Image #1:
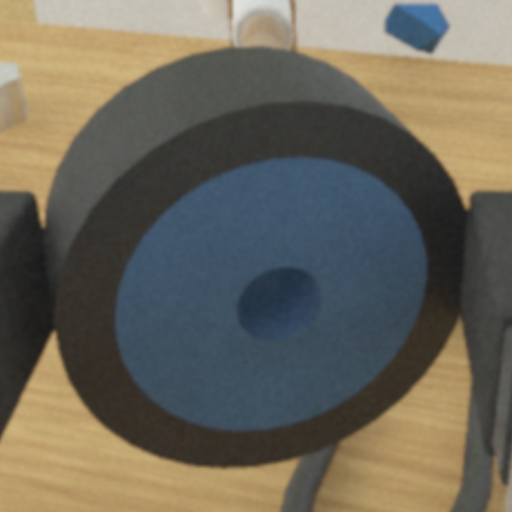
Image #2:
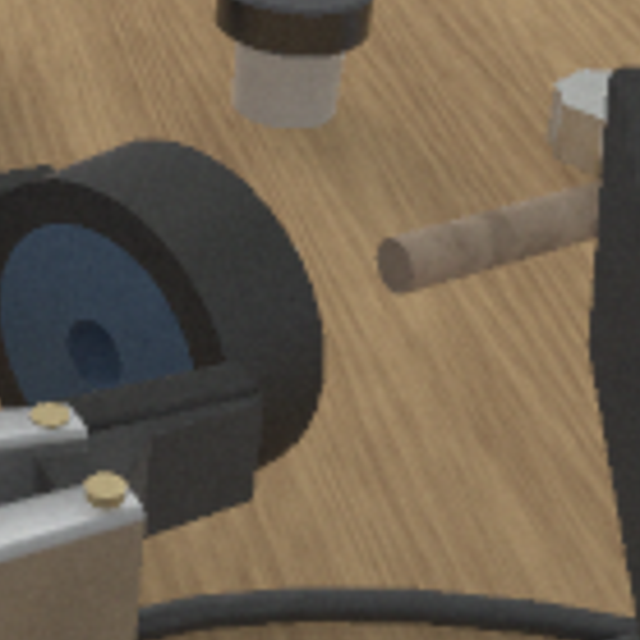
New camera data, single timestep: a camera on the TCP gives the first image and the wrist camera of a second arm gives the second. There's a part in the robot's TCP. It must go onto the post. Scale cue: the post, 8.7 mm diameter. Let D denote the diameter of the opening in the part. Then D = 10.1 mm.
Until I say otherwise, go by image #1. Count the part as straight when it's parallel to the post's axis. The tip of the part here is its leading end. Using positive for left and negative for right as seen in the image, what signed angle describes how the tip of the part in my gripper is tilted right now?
14°
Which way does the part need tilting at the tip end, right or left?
Right
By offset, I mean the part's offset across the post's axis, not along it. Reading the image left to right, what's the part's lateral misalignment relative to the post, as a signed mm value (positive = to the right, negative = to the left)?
-4.3 mm
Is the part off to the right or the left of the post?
It's off to the left.
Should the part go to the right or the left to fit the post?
It should go to the right.
